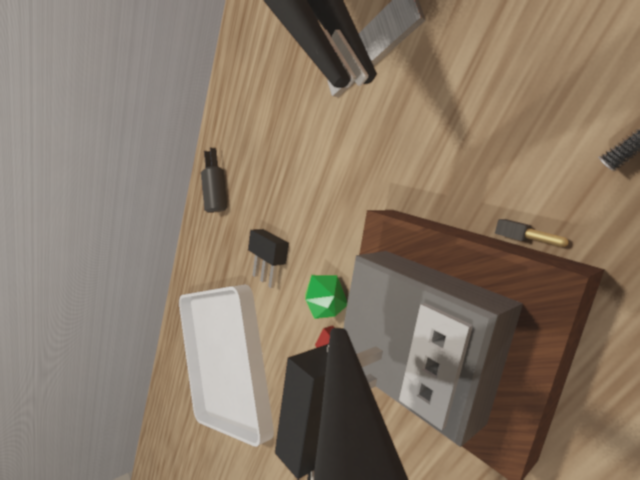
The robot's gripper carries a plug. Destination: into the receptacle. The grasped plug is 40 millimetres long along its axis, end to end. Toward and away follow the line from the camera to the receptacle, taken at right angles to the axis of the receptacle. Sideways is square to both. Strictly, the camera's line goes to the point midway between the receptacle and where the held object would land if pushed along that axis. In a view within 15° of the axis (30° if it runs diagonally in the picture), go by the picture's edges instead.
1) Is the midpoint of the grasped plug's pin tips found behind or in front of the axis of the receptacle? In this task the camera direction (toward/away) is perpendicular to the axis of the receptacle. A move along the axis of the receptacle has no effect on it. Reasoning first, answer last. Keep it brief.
Leading end at (372, 380), receptacle at (431, 366)
Gap along the axis ≈ 19.3 mm
Pushed straight in, it lands at (402, 365)
Its miss has a component of 24.4 px away from the viewer
Scale that way ≈ 1.9 px/mm
Offset = 24.4 / 1.9 = 12.8 mm
Final answer: Behind
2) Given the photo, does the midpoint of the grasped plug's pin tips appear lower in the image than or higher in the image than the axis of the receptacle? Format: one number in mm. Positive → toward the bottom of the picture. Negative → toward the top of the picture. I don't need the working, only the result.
-5.1
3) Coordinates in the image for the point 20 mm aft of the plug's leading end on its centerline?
(336, 397)
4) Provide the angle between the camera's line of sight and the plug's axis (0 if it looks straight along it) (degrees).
46
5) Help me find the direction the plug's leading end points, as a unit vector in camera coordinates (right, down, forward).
[0.74, -0.07, 0.67]
